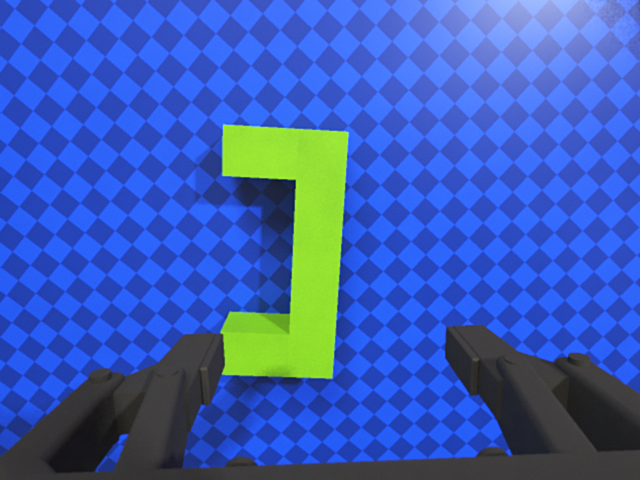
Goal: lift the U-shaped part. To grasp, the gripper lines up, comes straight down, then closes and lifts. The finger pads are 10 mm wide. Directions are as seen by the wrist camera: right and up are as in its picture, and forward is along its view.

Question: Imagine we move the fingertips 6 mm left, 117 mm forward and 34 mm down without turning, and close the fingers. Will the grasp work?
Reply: No
